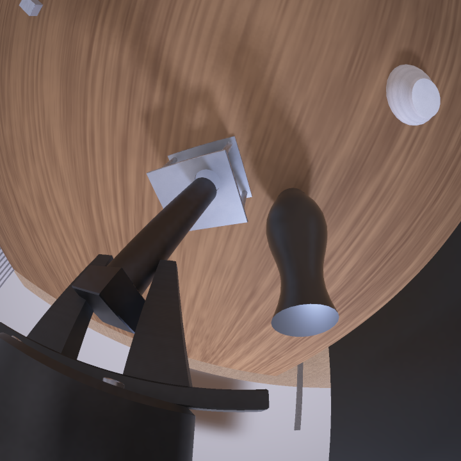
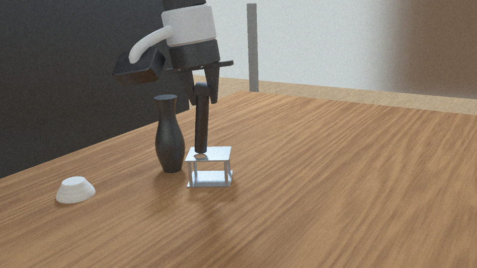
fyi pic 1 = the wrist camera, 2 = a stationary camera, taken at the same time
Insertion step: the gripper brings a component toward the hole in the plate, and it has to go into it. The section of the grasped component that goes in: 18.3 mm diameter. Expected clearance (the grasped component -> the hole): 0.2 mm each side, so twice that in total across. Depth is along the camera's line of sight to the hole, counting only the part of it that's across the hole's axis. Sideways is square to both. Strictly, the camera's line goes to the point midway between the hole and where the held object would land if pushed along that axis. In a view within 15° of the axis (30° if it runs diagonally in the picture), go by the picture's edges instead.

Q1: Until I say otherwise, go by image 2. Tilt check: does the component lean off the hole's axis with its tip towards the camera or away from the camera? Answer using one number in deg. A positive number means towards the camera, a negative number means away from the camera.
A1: -5

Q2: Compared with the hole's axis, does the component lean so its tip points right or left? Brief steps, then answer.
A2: Tip at (200, 151)
50 mm back along its center line: (201, 119)
If it were straight, that would be at (198, 118)
The difference has a component of 3.6 px right
At about 0.7 px/mm, that's 3.6 / 0.7 = 5.1 mm
Its tail end leans asin(5.1 / 50) = 6° that way, so its tip points left
So: left

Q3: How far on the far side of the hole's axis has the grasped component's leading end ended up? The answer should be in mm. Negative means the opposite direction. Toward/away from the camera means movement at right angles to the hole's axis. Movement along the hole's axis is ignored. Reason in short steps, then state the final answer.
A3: Image 2: tip at (200, 151), hole at (199, 155)
Image 1: tip at (204, 189), hole at (207, 181)
Let g be the gap along the axis, d the offset away from image 2's camera, and s the offset to the right in image 2
s ≈ 1.8 mm
In image 2 it looks 6.5 mm out along the axis: 0.94 g + 0.35 d = 6.5
In image 1 it looks 1.1 mm across the axis (right is positive): 0.84 d - 0.54 s = 1.1
Solving: g = 6.0 mm, d = 2.5 mm
So: 2.5
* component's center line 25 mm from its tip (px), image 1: (188, 206)
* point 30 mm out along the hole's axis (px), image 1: (194, 203)
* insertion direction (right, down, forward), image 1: [0.16, -0.60, 0.78]
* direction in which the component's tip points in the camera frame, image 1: [0.29, -0.56, 0.78]
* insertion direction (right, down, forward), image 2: [0.04, 0.94, 0.33]
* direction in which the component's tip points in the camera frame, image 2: [-0.07, 0.92, 0.40]
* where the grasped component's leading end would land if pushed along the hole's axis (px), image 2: (200, 155)
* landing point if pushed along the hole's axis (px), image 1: (206, 185)
